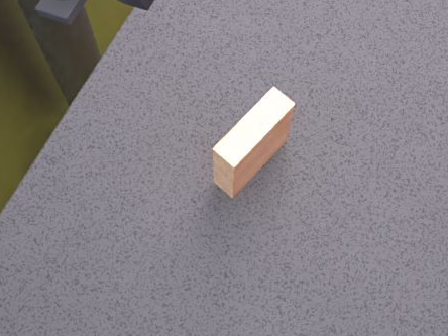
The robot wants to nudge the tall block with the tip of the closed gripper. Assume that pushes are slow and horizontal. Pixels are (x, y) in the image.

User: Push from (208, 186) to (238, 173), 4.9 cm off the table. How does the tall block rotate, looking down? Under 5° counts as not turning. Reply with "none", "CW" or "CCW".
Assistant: CCW
